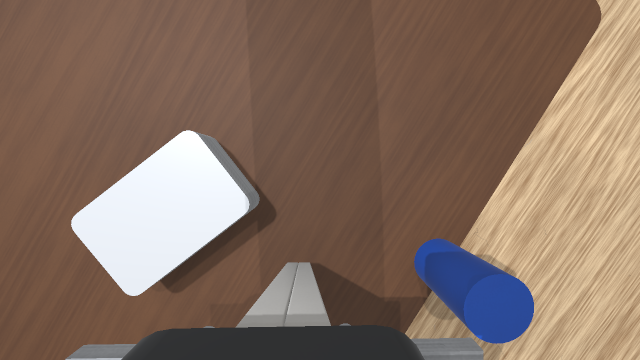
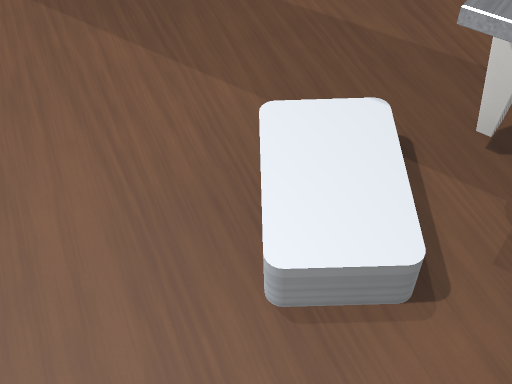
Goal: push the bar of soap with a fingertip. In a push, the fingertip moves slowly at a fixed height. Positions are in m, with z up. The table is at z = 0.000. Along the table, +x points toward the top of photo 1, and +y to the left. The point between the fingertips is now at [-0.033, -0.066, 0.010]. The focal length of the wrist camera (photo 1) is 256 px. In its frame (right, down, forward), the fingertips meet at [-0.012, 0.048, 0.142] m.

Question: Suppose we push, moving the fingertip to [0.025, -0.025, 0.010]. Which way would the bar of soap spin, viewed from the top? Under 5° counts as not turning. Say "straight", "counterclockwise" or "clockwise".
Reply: counterclockwise

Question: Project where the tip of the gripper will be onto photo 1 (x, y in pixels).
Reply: [222, 162]

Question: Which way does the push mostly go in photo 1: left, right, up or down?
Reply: up

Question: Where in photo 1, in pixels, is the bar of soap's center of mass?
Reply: [173, 210]
